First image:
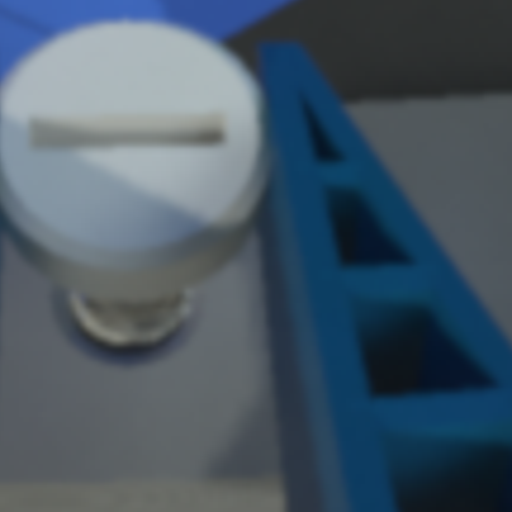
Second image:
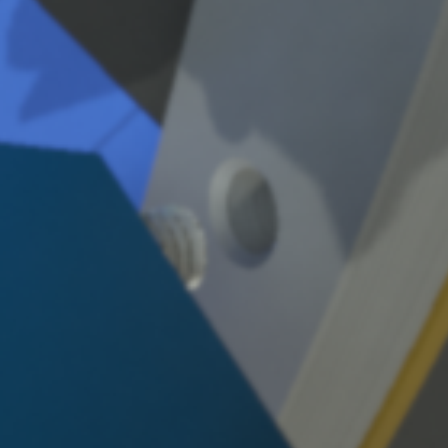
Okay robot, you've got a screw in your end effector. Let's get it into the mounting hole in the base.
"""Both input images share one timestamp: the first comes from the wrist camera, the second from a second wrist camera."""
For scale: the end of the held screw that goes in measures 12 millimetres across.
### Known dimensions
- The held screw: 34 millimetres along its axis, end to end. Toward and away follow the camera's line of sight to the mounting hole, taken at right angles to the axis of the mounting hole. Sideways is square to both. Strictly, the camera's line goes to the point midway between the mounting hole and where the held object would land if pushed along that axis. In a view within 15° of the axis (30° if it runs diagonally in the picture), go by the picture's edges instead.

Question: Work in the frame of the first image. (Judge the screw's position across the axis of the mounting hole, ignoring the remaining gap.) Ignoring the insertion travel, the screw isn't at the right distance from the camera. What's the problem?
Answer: It's too close to the camera.

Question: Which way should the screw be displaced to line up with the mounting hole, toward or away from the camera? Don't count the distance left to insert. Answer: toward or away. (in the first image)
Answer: away
